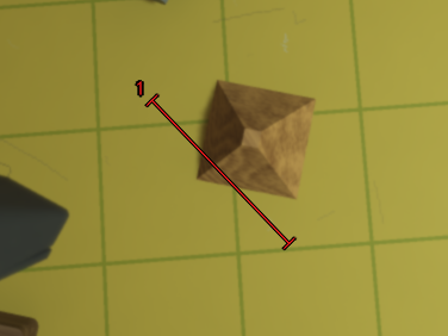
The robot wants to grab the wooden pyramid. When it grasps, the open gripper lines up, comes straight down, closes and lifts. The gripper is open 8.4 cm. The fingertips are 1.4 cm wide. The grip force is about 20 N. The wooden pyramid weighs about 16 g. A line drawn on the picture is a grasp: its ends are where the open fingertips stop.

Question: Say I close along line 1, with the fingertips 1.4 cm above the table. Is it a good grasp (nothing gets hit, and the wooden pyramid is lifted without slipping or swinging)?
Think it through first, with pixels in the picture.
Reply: Open fingertips: (151, 100) and (289, 243)
Way in: clear.
The fingers overlap it by 0.9 cm from their tips.
They meet a corner or a slope.
That's too steep for friction to hold.
Answer: No.
